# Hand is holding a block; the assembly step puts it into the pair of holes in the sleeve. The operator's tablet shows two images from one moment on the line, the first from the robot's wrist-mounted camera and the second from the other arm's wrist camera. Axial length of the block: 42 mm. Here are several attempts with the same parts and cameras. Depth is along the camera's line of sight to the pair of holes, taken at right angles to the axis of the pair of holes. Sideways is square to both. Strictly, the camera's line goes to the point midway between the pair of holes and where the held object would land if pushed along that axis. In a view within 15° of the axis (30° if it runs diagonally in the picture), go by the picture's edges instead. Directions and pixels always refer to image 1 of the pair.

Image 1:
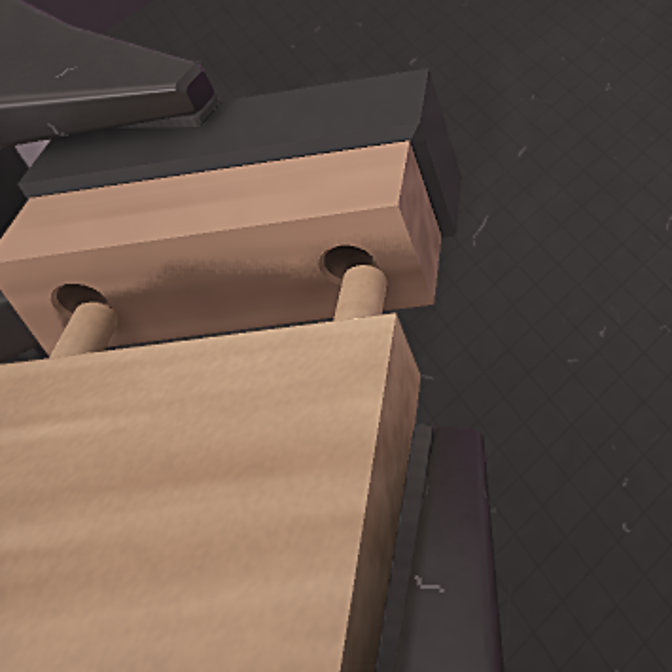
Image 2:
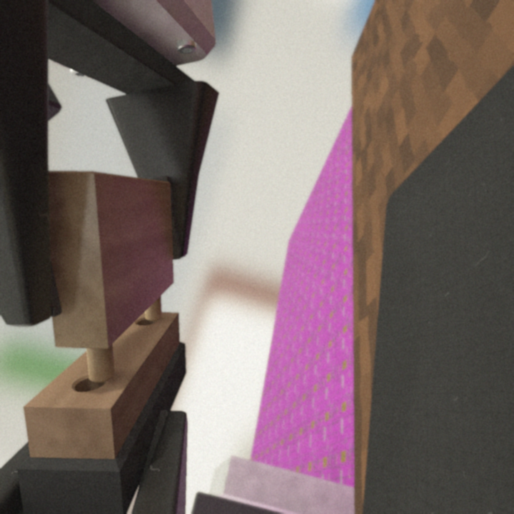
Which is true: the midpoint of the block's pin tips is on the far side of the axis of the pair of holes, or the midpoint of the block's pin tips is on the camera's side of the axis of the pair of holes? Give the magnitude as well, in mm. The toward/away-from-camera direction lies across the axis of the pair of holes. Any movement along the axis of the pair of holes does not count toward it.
far side, 0.6 mm
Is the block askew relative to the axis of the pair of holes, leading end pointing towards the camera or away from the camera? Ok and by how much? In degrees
0°
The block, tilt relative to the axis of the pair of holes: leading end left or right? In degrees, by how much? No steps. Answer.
0°

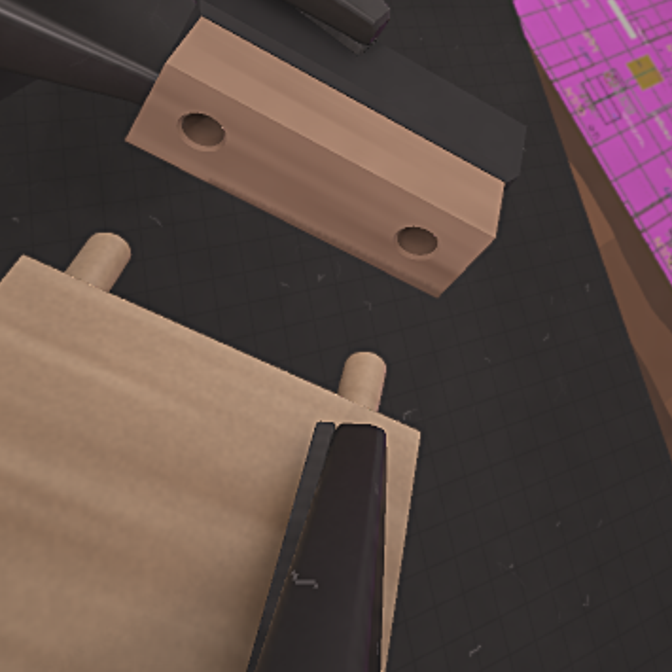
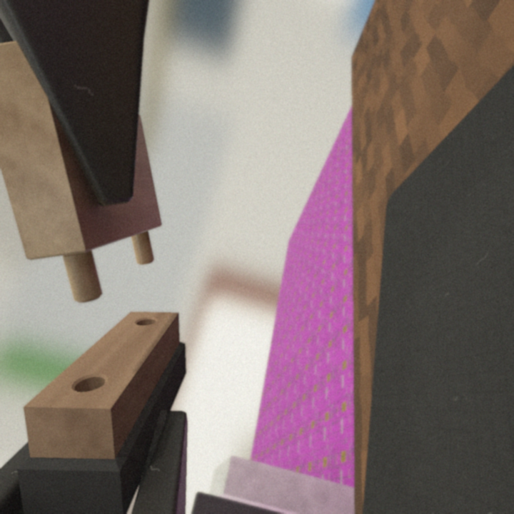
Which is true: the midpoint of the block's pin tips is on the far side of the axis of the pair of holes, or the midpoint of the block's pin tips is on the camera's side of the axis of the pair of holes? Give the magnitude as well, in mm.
far side, 1.7 mm
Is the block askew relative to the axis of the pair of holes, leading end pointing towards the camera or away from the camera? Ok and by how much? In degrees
away, 9°
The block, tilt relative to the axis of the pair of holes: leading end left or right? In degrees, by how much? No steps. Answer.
left, 1°

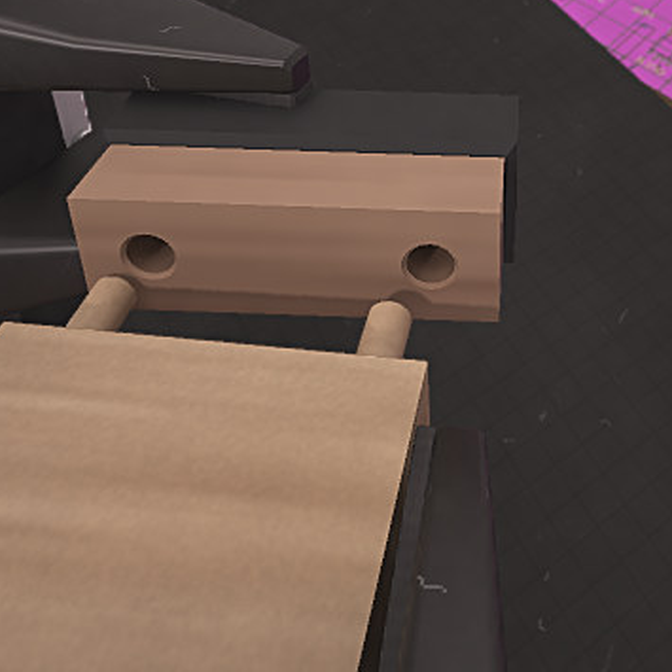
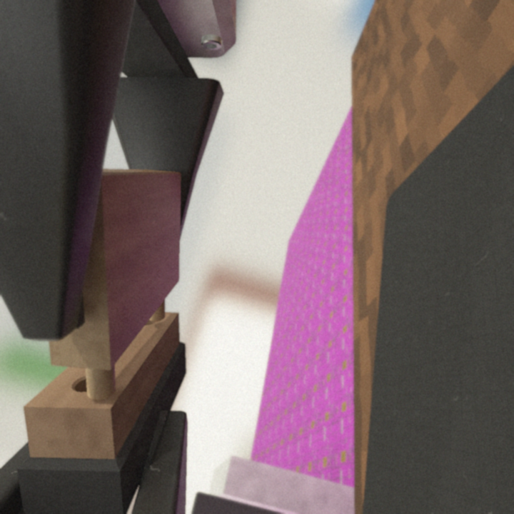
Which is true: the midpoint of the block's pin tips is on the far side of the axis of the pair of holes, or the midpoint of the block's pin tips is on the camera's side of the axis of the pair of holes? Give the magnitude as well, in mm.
far side, 5.8 mm
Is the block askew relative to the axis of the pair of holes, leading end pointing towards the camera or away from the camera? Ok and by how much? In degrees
towards, 5°
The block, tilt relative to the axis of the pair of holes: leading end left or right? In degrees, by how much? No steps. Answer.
right, 2°

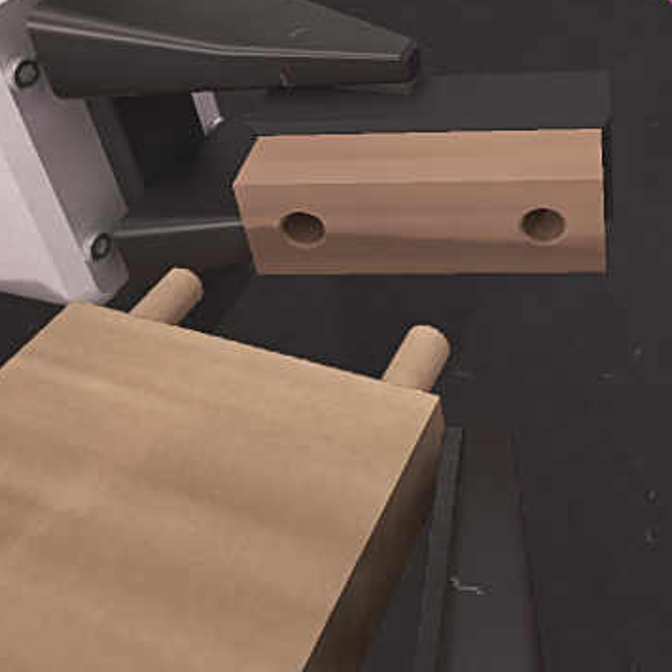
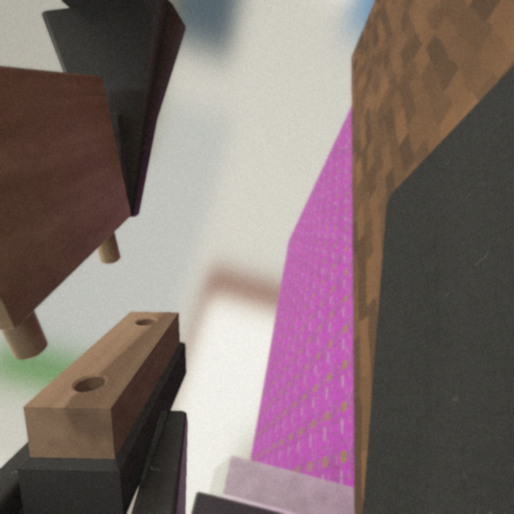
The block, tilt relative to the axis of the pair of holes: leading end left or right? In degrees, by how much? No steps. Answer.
right, 16°
